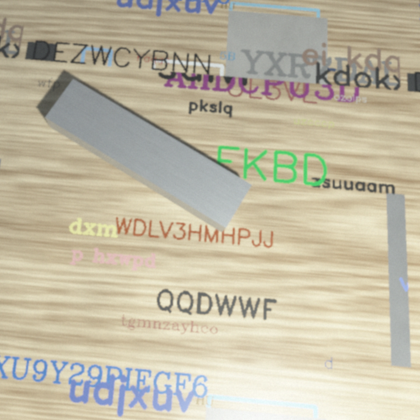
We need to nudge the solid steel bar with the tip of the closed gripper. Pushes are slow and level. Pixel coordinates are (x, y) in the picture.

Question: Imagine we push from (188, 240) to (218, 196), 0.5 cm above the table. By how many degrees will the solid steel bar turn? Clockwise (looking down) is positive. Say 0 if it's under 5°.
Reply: -13
